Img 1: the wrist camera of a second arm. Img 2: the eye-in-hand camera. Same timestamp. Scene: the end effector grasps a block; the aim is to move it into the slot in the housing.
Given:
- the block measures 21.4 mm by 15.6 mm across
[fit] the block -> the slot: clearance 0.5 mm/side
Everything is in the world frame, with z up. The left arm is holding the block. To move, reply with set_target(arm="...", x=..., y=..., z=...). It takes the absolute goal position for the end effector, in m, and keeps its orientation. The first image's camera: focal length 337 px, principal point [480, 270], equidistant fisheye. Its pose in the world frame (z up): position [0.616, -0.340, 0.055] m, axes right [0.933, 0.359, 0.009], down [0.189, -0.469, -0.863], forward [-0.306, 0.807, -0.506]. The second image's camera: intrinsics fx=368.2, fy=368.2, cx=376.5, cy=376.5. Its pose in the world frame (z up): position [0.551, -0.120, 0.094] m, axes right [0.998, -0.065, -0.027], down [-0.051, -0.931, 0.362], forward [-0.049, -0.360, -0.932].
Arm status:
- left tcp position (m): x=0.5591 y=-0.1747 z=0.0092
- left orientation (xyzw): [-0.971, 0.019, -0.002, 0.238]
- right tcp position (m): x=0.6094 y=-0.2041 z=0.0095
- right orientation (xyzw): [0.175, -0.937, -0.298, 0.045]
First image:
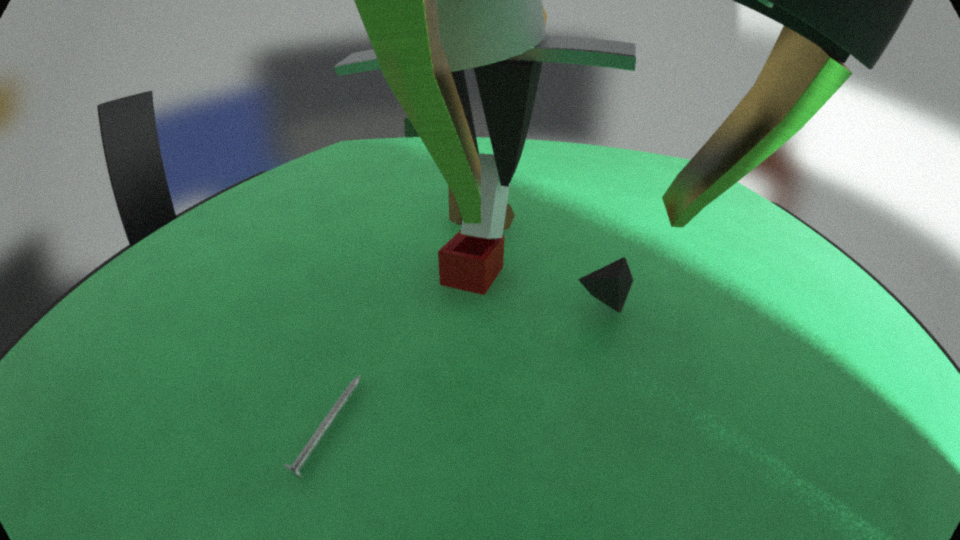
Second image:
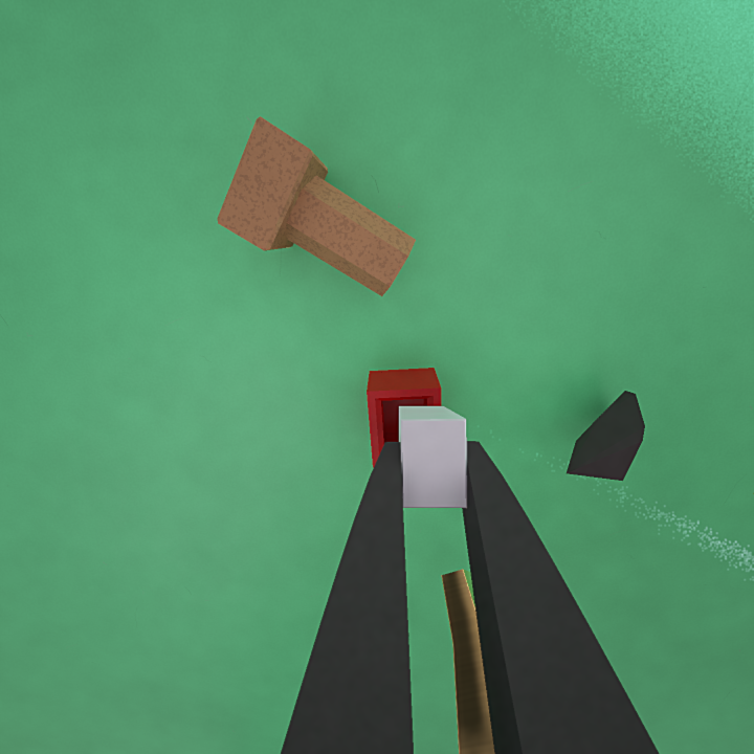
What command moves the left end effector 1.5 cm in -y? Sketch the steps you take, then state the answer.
Now at x=0.5591 y=-0.1747 z=0.0092
Move by x=0.0000 y=-0.0150 z=0.0000
x: 0.5591 + 0.0000 = 0.5591
y: -0.1747 - 0.0150 = -0.1897
z: 0.0092 + 0.0000 = 0.0092
Answer: set_target(arm="left", x=0.5591, y=-0.1897, z=0.0092)

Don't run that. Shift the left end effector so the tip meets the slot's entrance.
set_target(arm="left", x=0.5537, y=-0.1746, z=0.0042)

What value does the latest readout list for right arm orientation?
[0.175, -0.937, -0.298, 0.045]
